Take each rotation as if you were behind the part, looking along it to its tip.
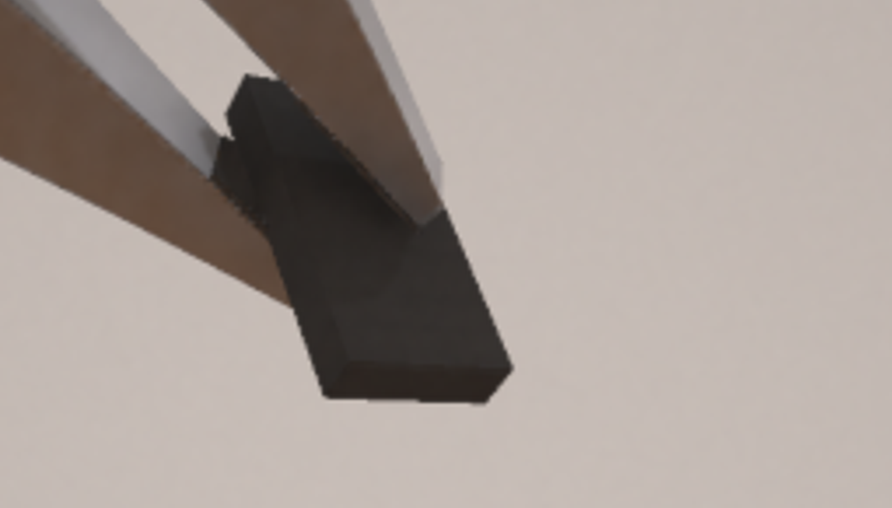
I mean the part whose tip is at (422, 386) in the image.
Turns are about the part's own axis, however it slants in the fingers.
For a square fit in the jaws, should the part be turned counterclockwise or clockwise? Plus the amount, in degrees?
counterclockwise, 25°
